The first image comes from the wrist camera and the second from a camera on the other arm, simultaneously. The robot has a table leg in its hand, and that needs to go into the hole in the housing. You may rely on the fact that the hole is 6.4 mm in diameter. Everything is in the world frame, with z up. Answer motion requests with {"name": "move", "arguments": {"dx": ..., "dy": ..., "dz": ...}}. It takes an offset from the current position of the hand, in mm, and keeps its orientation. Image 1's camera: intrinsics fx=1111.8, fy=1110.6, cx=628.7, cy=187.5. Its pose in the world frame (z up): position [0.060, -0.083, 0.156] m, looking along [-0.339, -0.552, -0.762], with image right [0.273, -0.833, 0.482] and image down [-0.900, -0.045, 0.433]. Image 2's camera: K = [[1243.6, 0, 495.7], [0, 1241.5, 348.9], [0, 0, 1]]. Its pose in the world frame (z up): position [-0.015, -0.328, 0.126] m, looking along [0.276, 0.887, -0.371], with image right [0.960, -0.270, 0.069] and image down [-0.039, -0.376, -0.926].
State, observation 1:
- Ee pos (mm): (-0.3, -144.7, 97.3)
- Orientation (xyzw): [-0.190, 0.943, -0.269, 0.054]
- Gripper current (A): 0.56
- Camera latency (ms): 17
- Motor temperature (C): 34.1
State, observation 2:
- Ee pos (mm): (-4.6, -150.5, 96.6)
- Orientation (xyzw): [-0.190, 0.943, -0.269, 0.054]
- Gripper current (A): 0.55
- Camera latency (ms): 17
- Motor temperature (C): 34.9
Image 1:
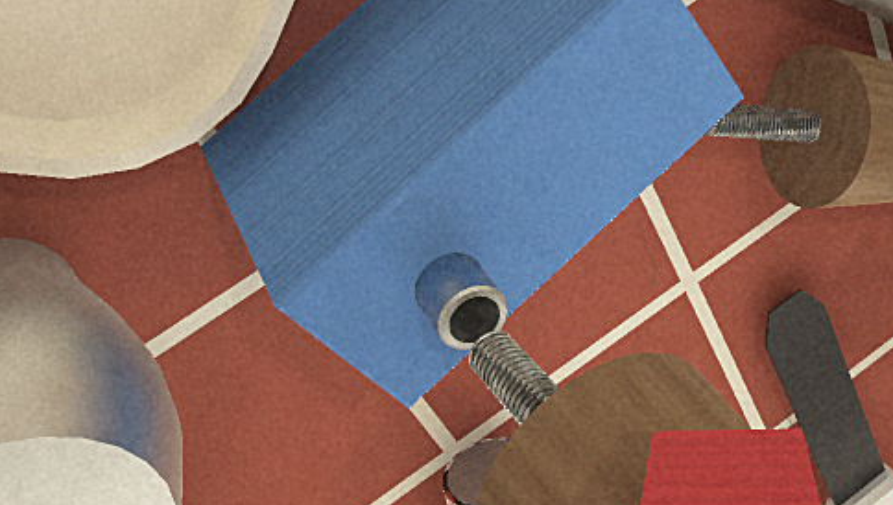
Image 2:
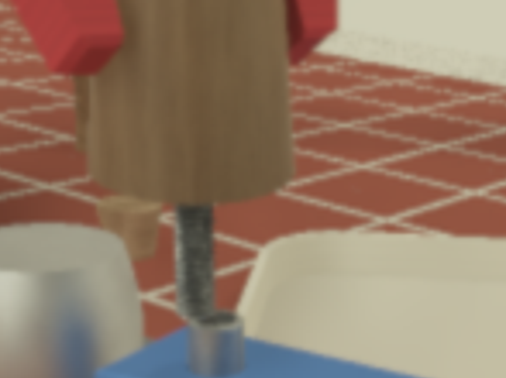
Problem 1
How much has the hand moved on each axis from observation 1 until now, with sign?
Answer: (-4.3, -5.8, -0.7)

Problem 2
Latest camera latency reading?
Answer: 17 ms

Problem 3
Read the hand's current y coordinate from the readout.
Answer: -150.5 mm

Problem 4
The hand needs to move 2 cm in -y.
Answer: {"name": "move", "arguments": {"dx": 0.0, "dy": -20.0, "dz": 0.0}}
